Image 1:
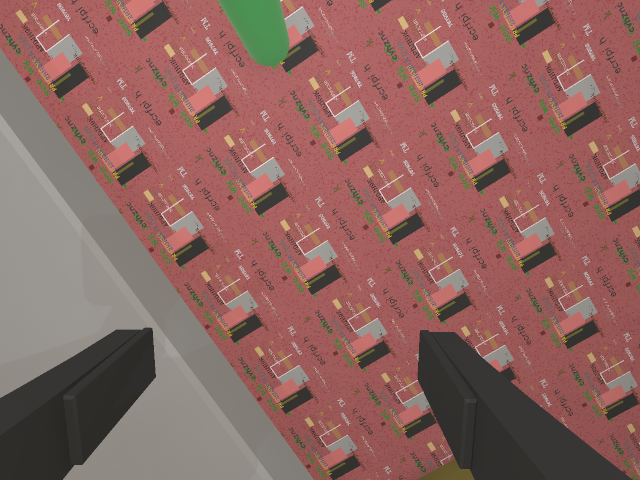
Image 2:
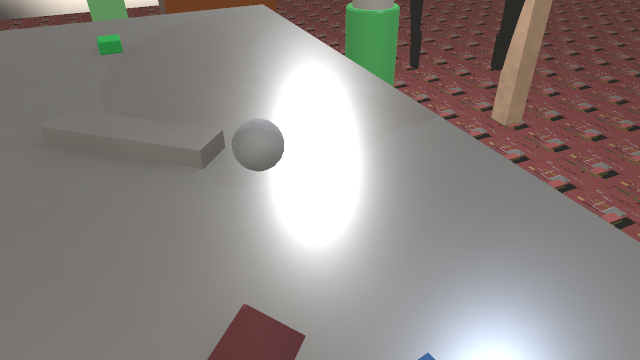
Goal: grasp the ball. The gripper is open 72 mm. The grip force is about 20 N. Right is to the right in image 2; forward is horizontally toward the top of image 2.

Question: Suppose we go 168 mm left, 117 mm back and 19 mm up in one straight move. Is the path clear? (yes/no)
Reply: yes
